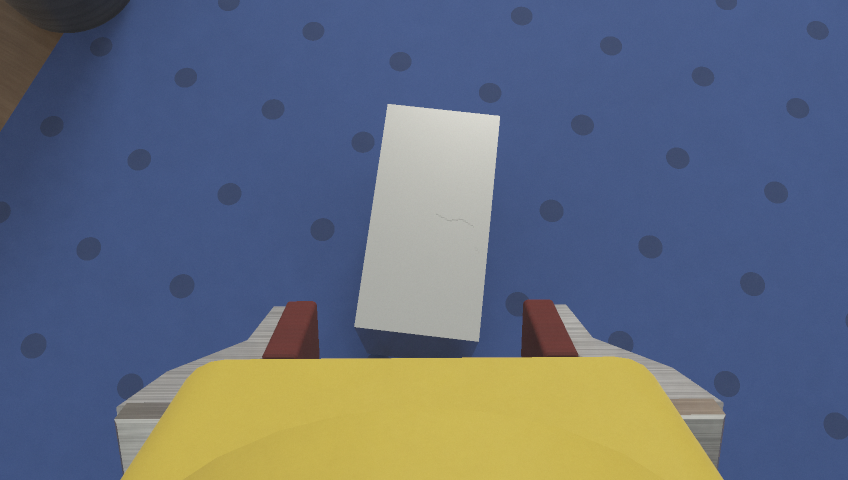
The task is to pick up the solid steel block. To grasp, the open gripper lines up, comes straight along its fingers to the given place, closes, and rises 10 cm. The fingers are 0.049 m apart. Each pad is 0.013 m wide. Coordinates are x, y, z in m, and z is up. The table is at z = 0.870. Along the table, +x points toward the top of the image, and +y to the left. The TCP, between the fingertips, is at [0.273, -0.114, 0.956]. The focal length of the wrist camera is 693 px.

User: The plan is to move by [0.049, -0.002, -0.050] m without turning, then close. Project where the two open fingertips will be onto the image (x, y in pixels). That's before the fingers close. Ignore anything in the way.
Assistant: [353, 209] and [501, 208]

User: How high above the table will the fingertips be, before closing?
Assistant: 0.036 m

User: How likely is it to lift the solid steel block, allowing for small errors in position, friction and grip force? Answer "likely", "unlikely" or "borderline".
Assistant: likely
